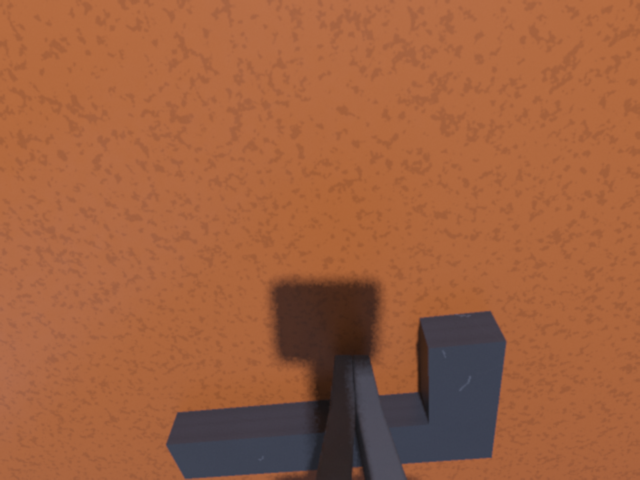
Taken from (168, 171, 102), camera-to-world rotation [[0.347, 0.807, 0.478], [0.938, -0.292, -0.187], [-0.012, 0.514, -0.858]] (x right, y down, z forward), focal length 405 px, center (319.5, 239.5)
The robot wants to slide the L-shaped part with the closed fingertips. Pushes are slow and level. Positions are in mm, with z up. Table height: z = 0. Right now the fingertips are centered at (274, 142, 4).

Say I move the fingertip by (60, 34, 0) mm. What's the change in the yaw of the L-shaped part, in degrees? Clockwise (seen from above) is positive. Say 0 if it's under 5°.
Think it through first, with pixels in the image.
The push goes from (351, 366) to (479, 444).
In the image, it goes mostly right.
The center of mass is at (357, 420). Projected to the push's height, it's at (356, 414).
The push's line passes above the center of mass.
Pushing right, above the center of mass, turns it clockwise.
Answer: 30

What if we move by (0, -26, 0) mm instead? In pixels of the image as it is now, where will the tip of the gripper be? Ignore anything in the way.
(283, 382)

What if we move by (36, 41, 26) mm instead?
(515, 475)

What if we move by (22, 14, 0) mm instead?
(407, 396)

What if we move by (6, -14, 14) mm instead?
(317, 420)
